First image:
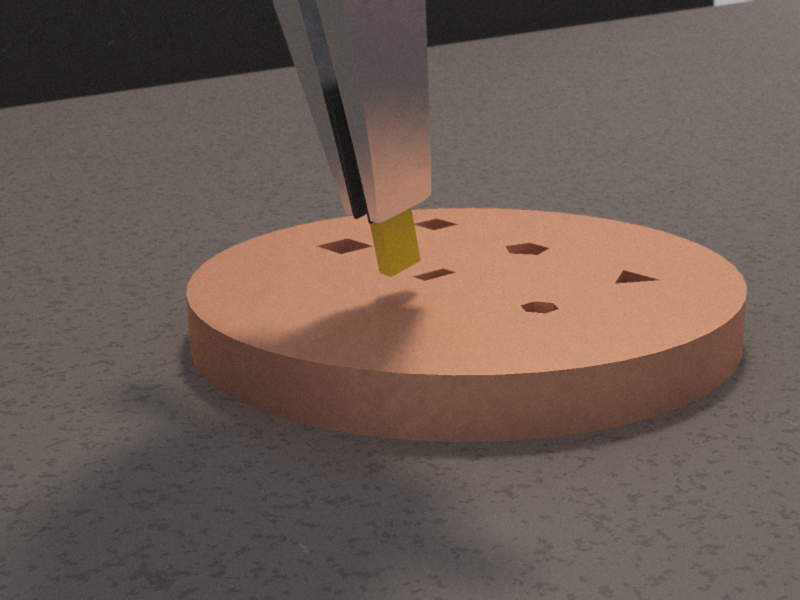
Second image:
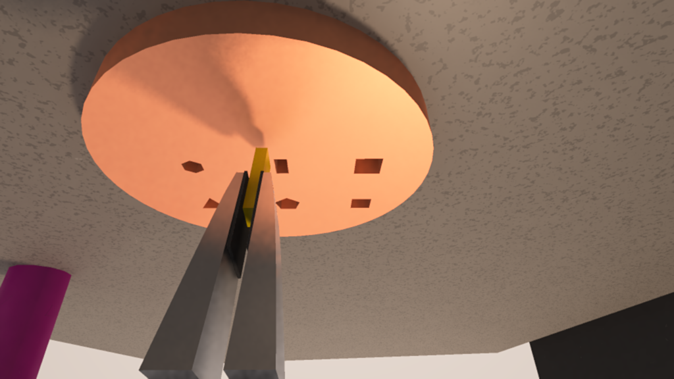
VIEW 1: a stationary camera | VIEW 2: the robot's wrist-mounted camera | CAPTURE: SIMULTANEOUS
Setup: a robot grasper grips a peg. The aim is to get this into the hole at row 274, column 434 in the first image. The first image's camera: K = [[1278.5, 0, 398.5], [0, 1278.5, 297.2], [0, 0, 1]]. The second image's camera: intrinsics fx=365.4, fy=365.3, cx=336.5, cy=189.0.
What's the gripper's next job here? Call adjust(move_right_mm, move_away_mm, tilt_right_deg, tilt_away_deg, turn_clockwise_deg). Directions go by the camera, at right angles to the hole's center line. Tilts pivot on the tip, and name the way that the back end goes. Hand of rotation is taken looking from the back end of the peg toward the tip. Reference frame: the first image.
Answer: adjust(8.4, 14.2, 9, 10, 1)
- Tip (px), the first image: (400, 266)
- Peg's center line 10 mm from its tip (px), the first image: (393, 230)
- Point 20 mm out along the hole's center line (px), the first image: (433, 198)
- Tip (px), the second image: (263, 157)
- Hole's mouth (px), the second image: (281, 166)
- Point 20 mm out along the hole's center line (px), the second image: (279, 208)
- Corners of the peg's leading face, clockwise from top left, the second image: (255, 147), (267, 147), (270, 167), (259, 167)
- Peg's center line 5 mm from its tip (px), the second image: (261, 166)
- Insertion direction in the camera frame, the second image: [-0.03, -0.86, 0.50]
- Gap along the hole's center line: 6 mm
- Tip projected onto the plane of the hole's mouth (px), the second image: (264, 144)
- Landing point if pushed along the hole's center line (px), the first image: (400, 291)
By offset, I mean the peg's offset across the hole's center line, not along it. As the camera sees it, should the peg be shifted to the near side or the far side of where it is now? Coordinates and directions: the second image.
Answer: the far side
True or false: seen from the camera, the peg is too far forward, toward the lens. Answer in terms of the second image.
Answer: True
